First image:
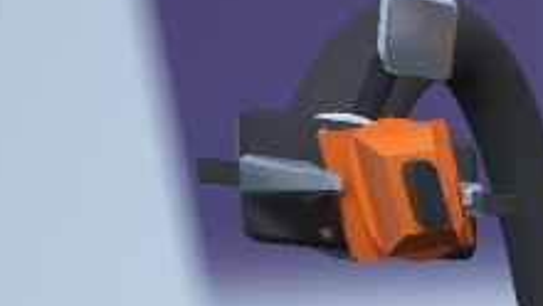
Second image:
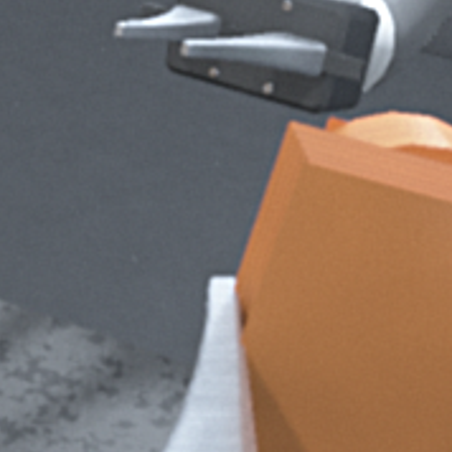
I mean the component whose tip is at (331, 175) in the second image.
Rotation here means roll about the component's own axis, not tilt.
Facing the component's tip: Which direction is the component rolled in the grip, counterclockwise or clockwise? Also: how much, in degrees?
counterclockwise, 15 degrees
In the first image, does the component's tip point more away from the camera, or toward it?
toward
